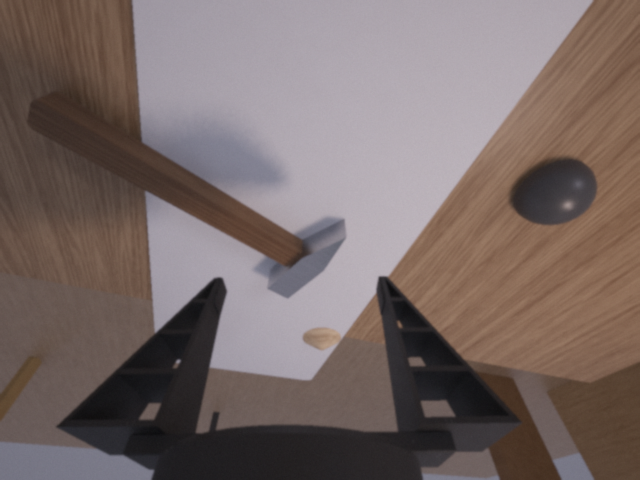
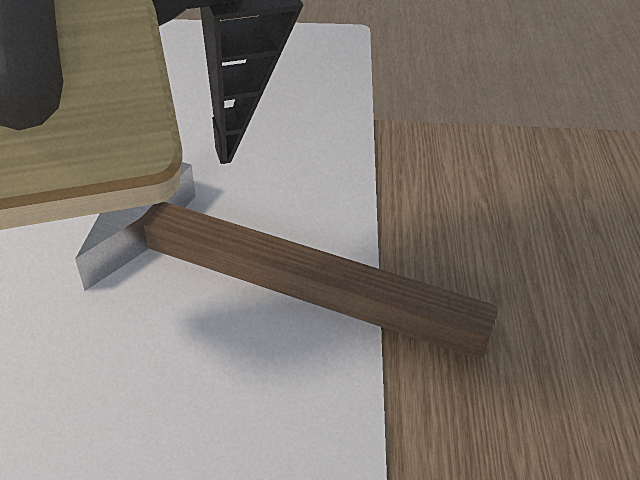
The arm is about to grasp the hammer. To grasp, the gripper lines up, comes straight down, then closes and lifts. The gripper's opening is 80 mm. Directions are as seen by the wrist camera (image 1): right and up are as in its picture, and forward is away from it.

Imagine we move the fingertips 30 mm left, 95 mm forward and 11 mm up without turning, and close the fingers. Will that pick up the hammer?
No

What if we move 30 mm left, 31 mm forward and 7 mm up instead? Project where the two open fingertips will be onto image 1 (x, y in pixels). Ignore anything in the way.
[193, 266] and [319, 265]

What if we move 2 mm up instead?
[225, 280] and [376, 278]

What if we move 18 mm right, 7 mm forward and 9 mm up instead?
[261, 265] and [406, 263]

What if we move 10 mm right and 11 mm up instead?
[243, 264] and [395, 262]

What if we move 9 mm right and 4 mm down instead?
[242, 292] and [393, 290]

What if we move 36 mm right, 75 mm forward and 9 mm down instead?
[301, 280] and [404, 280]

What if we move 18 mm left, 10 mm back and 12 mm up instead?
[181, 262] and [343, 260]

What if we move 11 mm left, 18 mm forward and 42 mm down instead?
[216, 351] and [353, 350]
